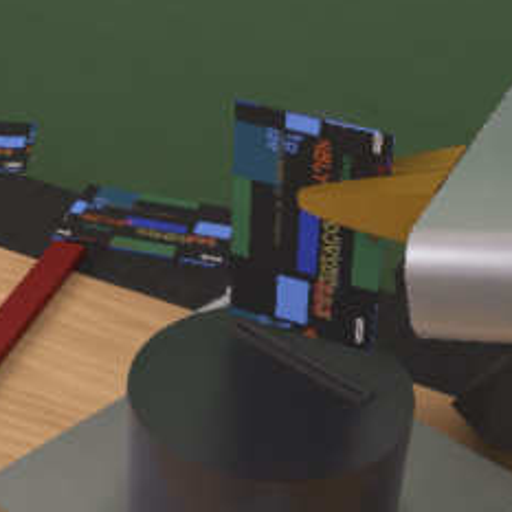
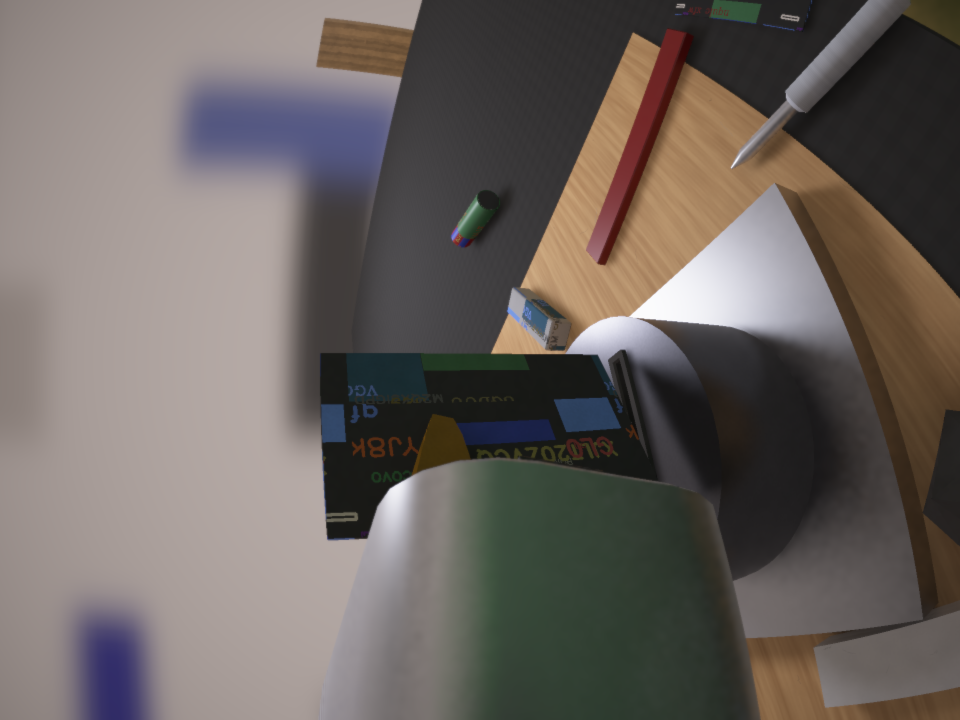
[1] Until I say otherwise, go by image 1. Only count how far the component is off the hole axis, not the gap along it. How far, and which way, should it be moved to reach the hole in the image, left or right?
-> 1.1 mm right

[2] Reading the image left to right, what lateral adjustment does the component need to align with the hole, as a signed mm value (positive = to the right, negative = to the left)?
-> +1.1 mm

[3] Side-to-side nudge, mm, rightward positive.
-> 1.1 mm

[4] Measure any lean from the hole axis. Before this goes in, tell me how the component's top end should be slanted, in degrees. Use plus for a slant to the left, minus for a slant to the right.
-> -2°

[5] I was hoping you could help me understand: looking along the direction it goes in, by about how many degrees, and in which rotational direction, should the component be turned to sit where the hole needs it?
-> 18° clockwise

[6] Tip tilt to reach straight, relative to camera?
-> 2° toward the camera.

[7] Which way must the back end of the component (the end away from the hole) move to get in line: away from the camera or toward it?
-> Away from the camera

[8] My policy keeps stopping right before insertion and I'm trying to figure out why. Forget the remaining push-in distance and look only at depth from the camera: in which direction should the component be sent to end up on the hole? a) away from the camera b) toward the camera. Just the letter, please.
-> b

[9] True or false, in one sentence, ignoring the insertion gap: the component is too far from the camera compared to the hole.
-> True, it is too far from the camera.

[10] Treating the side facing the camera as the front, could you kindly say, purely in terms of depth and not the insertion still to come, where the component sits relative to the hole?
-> Behind it
